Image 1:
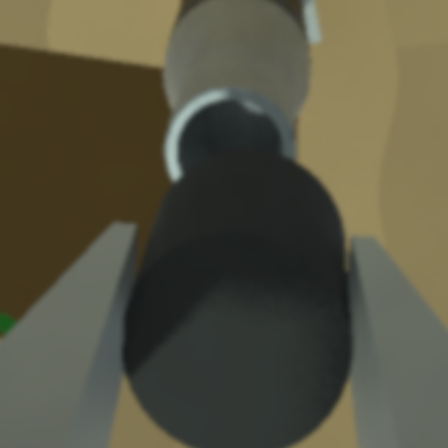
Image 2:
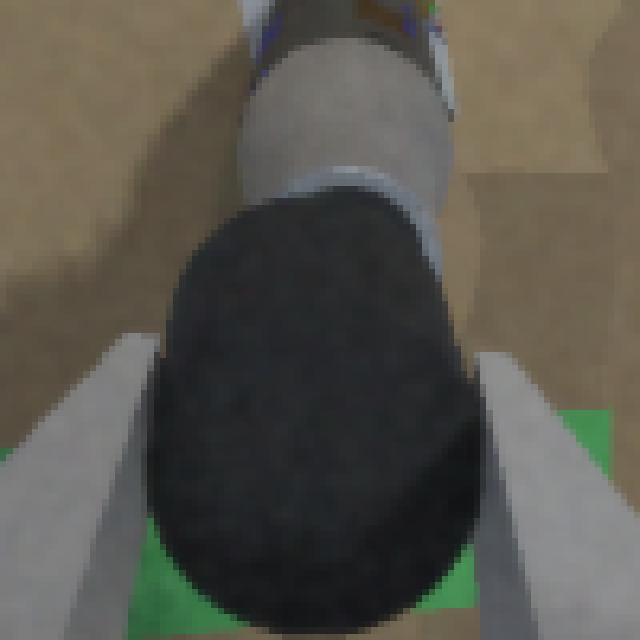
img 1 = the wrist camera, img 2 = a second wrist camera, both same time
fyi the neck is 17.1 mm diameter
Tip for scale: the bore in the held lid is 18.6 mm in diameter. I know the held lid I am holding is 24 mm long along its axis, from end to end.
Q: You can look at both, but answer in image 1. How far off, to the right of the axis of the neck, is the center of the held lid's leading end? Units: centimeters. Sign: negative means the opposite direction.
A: 0.29
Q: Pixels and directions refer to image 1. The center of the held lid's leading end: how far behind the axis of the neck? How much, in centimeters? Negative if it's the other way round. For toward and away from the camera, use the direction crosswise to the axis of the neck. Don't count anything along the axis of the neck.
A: 0.19
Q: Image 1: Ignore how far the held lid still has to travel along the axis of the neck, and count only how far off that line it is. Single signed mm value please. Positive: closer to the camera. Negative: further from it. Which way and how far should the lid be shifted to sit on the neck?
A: 1.9
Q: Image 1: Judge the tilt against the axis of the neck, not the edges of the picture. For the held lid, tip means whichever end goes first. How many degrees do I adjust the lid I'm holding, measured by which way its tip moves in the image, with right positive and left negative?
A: -2°
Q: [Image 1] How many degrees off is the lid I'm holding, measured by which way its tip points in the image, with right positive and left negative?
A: 2°
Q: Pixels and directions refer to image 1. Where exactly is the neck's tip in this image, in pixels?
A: [230, 151]
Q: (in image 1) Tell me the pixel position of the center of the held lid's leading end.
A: [248, 242]
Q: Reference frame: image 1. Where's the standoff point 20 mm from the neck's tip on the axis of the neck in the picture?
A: [224, 209]
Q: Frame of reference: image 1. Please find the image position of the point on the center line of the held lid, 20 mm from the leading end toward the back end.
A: [238, 325]
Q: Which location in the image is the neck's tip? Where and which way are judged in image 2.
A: [345, 263]
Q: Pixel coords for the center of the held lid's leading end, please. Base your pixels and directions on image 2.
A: [309, 334]
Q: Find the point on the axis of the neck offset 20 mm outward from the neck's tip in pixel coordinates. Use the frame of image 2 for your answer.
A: [346, 342]
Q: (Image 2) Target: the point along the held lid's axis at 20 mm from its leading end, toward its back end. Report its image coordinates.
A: [314, 442]
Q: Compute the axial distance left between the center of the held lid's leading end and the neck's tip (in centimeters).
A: 2.42 cm
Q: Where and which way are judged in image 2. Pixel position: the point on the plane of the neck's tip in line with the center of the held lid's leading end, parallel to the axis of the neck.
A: [314, 239]
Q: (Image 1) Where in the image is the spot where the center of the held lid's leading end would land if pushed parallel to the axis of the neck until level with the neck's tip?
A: [251, 167]
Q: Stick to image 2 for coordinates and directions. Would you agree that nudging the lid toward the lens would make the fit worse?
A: Yes
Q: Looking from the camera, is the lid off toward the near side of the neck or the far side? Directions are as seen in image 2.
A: Near side
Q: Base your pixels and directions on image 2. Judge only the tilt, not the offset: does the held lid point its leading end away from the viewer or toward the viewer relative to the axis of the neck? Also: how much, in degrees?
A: 0°
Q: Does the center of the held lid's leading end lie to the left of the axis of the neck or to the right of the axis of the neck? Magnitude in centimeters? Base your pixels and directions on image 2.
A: left, 0.29 cm
